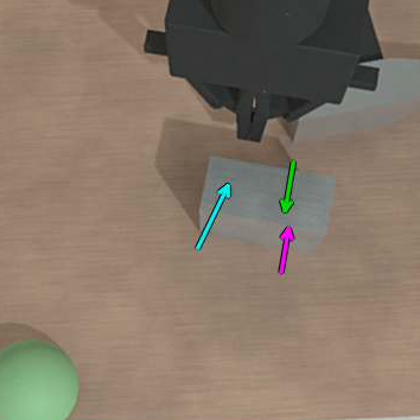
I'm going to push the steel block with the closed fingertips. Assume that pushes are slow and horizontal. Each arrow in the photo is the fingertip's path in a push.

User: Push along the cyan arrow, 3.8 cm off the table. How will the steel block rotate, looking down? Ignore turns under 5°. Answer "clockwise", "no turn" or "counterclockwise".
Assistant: clockwise
